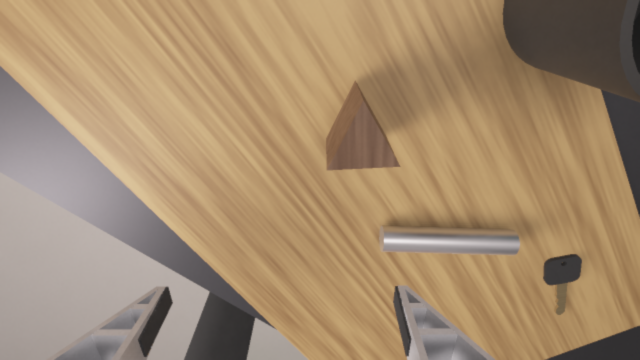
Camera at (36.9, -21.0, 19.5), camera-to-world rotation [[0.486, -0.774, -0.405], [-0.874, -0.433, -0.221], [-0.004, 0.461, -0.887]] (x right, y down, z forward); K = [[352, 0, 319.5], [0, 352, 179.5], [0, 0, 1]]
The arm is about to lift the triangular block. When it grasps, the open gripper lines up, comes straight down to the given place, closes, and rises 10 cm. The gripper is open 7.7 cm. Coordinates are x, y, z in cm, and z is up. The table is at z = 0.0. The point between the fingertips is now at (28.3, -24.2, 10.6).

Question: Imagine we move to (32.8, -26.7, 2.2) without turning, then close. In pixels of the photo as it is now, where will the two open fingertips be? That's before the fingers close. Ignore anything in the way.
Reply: (305, 135) and (453, 134)

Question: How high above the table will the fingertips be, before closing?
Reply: 2.2 cm

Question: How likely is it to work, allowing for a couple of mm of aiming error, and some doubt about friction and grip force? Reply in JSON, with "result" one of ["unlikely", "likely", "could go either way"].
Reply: {"result": "could go either way"}

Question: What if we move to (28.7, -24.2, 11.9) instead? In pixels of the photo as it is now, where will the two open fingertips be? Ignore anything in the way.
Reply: (158, 318) and (409, 317)

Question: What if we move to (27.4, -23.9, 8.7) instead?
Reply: (172, 271) and (365, 270)

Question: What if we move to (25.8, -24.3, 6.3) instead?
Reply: (190, 262) and (349, 262)

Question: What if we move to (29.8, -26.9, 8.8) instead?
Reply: (266, 261) and (464, 260)
